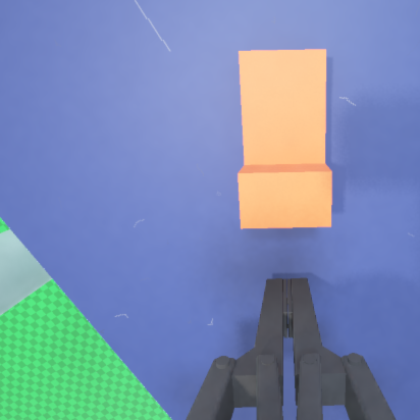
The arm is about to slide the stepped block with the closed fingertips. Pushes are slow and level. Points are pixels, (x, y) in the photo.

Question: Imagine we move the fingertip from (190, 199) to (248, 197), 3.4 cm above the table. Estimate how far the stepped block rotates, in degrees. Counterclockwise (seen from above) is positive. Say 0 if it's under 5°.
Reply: 15
